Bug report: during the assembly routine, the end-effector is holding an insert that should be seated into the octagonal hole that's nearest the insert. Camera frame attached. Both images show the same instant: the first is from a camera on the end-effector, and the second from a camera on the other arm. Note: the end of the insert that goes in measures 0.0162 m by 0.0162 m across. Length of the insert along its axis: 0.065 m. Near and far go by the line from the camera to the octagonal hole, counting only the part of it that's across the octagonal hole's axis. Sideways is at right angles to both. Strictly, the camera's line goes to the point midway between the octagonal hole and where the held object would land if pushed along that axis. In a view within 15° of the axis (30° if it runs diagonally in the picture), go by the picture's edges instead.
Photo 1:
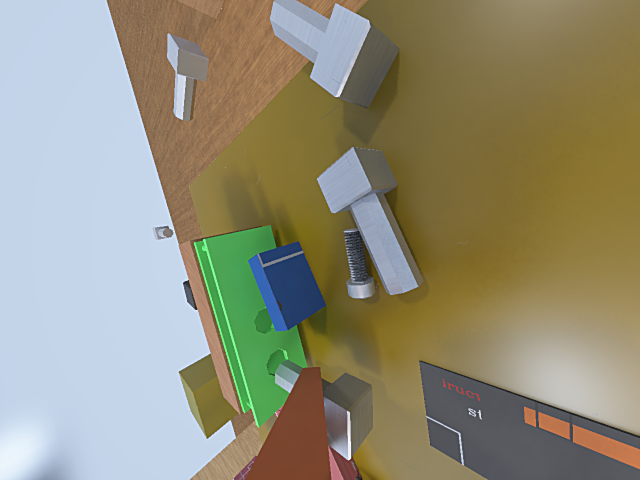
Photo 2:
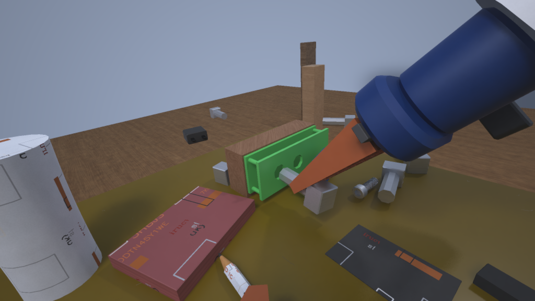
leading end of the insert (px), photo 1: [284, 372]
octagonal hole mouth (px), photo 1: [277, 362]
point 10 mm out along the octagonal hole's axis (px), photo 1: [285, 366]
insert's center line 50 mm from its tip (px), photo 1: [339, 406]
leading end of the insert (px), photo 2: [284, 174]
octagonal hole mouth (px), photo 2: [279, 172]
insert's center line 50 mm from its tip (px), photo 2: [316, 193]
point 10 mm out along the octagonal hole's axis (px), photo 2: [285, 174]
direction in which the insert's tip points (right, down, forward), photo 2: [-0.61, -0.33, 0.72]
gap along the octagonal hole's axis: 10.3 mm
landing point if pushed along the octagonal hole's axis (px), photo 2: [277, 171]
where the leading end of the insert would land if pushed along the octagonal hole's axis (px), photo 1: [276, 368]
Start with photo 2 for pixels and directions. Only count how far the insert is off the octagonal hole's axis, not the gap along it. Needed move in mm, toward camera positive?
-3.9 mm
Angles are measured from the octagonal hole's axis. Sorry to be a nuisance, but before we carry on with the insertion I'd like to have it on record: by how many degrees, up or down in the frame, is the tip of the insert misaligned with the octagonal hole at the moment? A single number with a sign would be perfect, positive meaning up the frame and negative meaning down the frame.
+6°
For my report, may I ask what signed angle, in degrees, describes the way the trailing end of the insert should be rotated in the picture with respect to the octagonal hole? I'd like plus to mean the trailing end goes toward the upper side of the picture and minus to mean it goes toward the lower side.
+6°
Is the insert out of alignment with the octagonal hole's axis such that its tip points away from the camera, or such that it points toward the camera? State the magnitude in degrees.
away, 3 degrees
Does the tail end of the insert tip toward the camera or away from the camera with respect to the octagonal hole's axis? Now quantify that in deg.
toward, 3 degrees
